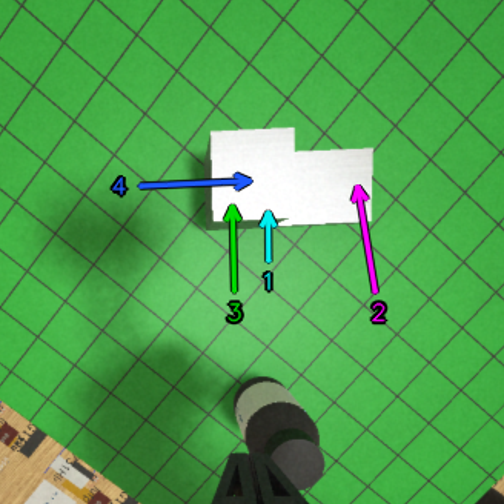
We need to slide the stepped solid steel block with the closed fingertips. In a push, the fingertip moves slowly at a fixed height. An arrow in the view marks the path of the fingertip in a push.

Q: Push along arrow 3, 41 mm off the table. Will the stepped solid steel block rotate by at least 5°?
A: Yes

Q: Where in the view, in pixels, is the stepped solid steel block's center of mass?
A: (266, 187)

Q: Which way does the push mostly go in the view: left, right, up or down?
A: up

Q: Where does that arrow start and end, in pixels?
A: From (234, 291) to (232, 207)
